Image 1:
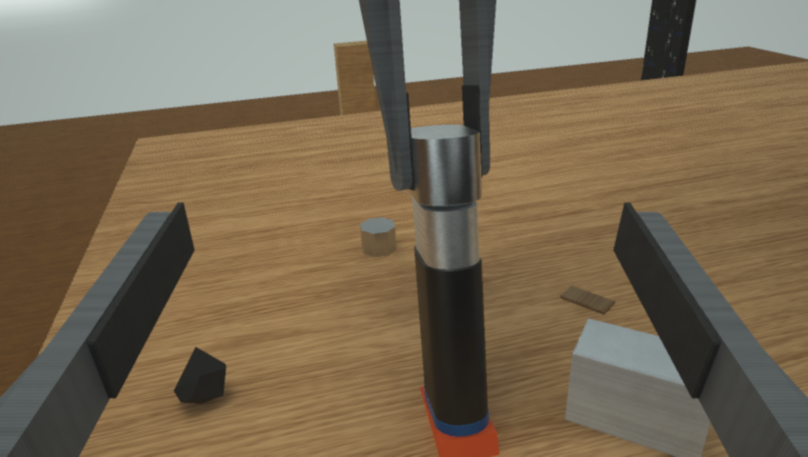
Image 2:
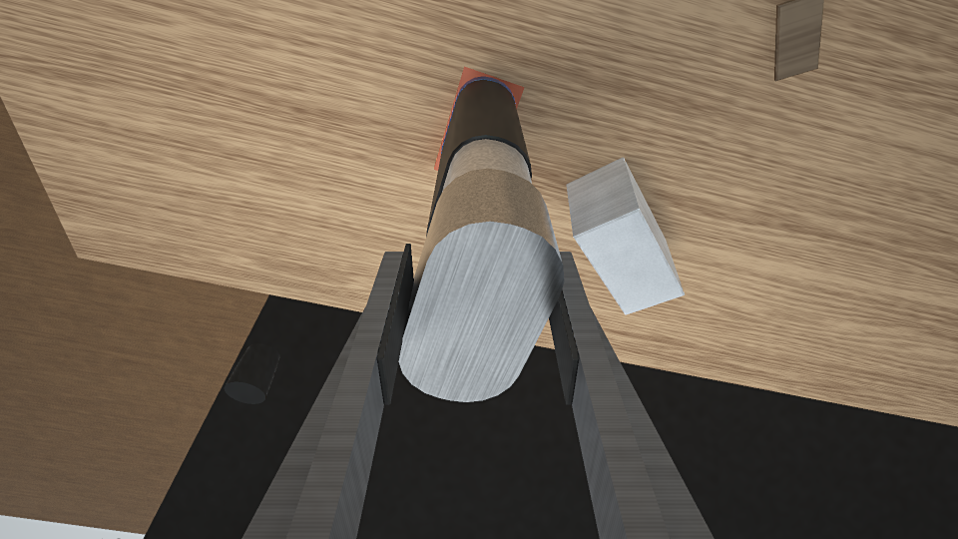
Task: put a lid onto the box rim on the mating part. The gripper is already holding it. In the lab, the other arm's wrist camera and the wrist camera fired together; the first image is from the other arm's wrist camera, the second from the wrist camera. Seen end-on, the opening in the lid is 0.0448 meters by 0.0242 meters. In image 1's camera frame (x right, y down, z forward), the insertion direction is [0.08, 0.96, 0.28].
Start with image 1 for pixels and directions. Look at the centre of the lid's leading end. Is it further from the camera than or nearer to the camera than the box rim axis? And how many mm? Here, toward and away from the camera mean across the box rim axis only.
0.0 mm
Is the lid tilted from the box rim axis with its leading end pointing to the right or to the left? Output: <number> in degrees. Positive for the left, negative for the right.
0
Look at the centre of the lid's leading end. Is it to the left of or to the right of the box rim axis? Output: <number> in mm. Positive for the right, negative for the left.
0.1
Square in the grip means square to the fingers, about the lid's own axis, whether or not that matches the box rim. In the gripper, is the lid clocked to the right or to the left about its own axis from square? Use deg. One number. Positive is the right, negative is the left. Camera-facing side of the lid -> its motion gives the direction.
-18
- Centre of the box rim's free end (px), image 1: [443, 198]
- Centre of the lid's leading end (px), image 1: [442, 192]
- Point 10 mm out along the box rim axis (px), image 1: [441, 176]
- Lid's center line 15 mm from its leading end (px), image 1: [440, 158]
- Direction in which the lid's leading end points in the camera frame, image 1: [0.08, 0.96, 0.28]
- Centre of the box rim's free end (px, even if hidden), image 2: [476, 251]
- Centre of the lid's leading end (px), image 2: [476, 256]
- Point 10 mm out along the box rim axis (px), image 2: [476, 272]
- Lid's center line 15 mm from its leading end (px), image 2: [476, 290]
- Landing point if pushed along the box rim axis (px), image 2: [476, 251]
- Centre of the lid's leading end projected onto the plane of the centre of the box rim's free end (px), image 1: [443, 198]
